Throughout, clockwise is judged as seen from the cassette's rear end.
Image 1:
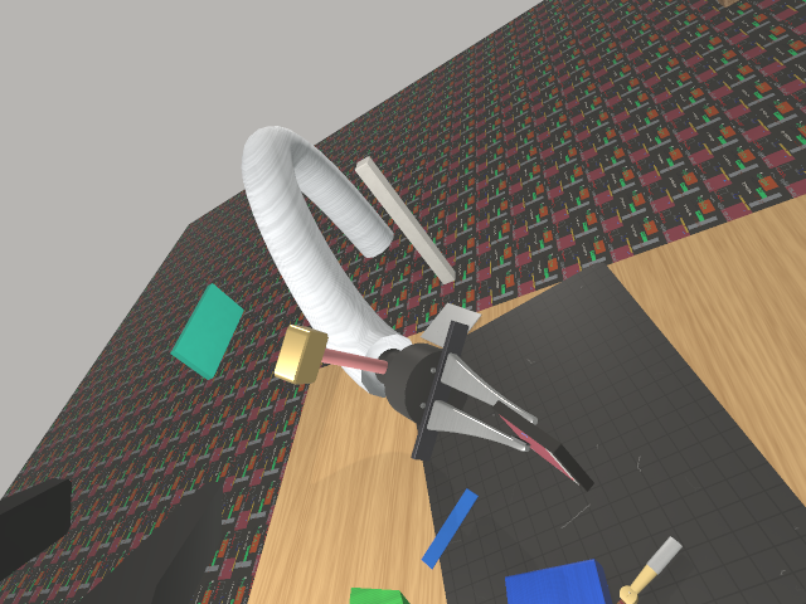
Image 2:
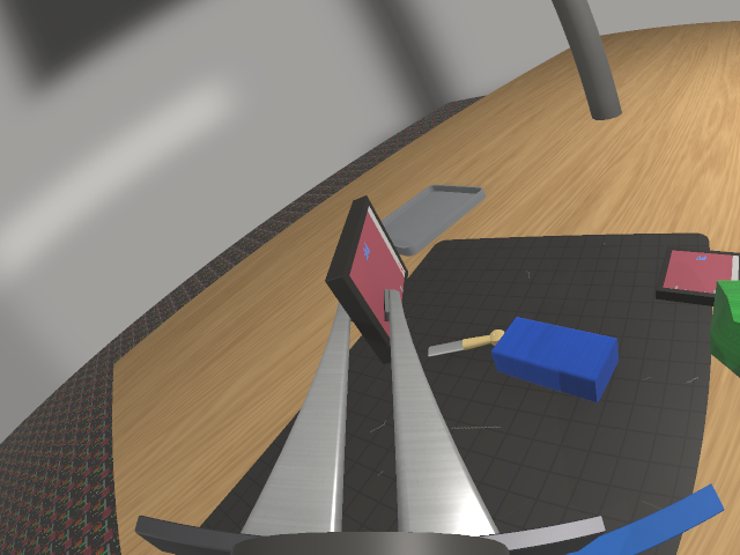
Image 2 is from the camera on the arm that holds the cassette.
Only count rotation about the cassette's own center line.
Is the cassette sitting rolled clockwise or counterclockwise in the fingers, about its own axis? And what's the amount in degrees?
Counterclockwise, 26.7°
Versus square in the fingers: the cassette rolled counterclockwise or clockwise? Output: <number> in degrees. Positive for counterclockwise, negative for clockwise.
+26.7
